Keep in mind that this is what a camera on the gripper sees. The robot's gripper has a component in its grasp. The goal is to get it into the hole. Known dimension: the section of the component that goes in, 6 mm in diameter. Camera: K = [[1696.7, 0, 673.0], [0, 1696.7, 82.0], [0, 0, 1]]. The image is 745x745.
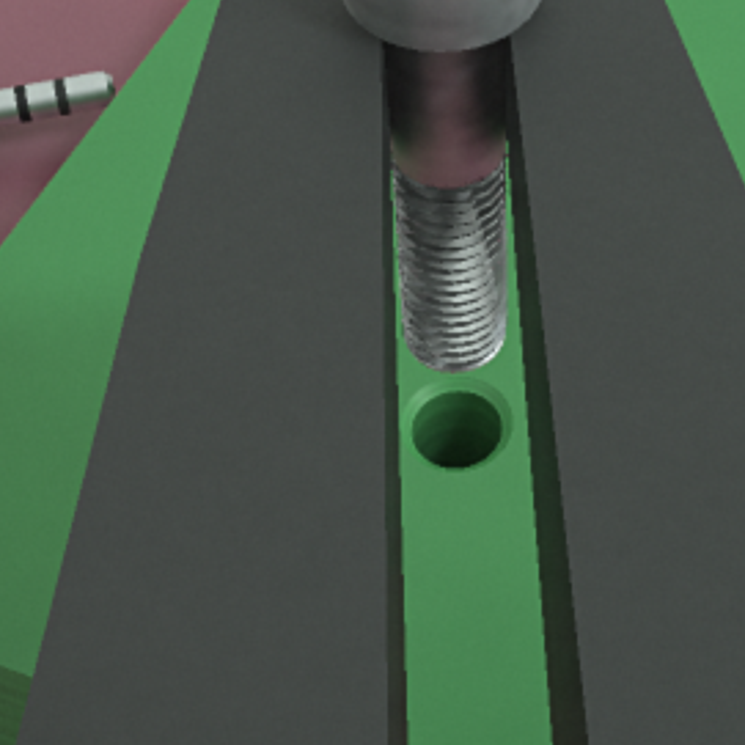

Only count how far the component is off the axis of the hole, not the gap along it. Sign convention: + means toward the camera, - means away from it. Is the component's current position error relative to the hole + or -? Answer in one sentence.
The error is +.
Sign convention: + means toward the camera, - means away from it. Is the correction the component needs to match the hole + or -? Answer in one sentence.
The correction is -.
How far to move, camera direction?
9 mm away from the camera.
